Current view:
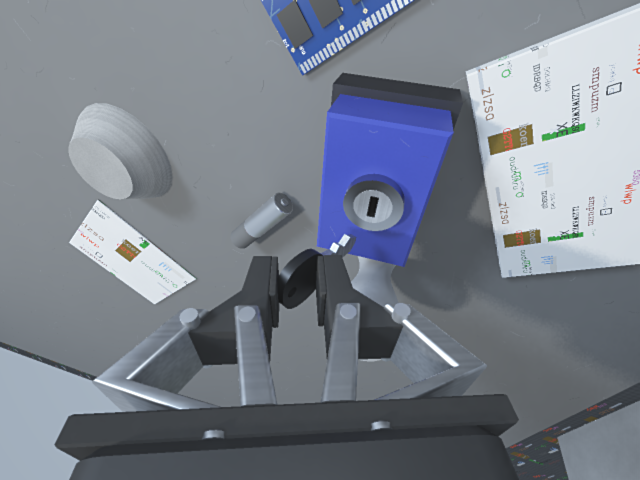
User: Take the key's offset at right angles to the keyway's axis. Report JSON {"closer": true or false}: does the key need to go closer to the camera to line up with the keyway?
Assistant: {"closer": true}
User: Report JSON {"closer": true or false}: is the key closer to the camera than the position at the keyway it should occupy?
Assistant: {"closer": false}
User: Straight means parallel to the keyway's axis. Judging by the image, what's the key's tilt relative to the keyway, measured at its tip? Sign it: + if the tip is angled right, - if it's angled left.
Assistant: 26°
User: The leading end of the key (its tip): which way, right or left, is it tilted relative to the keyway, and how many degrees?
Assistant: Right, 26°
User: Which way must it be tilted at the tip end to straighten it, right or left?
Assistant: left
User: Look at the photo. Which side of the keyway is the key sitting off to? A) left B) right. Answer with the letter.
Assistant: A
